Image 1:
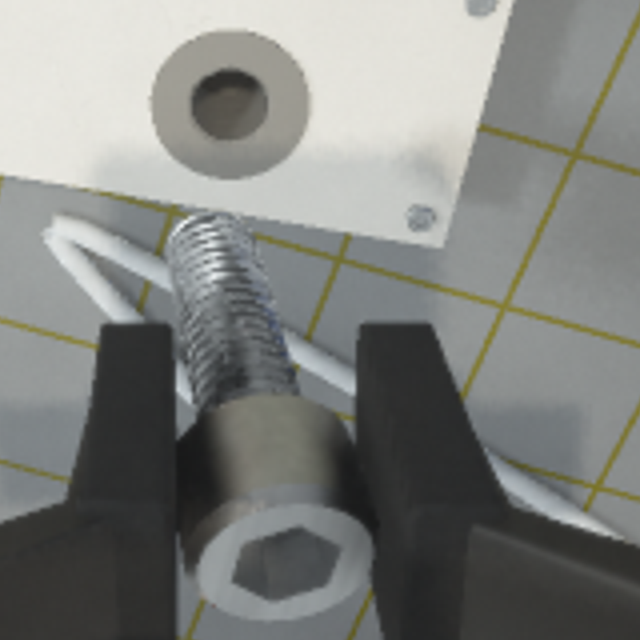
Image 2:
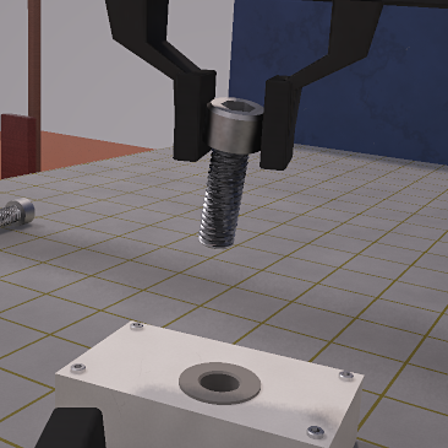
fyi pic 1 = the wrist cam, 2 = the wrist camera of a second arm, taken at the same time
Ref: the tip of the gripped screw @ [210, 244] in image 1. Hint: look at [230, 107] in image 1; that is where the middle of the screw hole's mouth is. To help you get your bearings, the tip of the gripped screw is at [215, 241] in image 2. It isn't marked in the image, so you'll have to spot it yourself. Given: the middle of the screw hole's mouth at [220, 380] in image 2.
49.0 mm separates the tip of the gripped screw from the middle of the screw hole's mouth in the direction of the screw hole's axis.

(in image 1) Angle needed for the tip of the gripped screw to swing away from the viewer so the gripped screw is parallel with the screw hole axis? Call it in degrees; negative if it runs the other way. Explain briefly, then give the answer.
If it were straight, the gripped screw would be seen about 29° from end-on
It's seen about 40° from end-on
Its tail end leans 40 - 29 = 11° away from the viewer, so its tip points toward the viewer
So: +11
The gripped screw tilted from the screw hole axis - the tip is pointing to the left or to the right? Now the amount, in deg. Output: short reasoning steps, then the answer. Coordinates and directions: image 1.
Tip at [210, 244]
30 mm back along its center line: [253, 426]
If it were straight, that would be at [216, 387]
The difference has a component of 33.4 px to the right
At about 9.67 px/mm, that's 33.4 / 9.67 = 3.5 mm
Its tail end leans asin(3.5 / 30) = 7° that way, so its tip points to the left
So: left, 7 degrees
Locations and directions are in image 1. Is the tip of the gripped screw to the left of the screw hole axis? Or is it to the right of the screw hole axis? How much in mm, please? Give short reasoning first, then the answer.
Tip at [210, 244], screw hole at [230, 107]
Gap along the axis ≈ 49.0 mm
Pushed straight in, it lands at [204, 107]
Its miss has a component of 25.8 px to the left
Scale that way ≈ 5.7 px/mm
Offset = 25.8 / 5.7 = 4.5 mm
So: left, 4.5 mm
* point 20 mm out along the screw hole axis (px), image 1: [235, 153]
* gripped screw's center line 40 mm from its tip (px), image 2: [235, 124]
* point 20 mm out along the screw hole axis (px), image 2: [223, 326]
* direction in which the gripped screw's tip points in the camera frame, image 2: [-0.15, 0.89, 0.43]
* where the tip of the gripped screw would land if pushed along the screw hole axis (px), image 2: [207, 378]
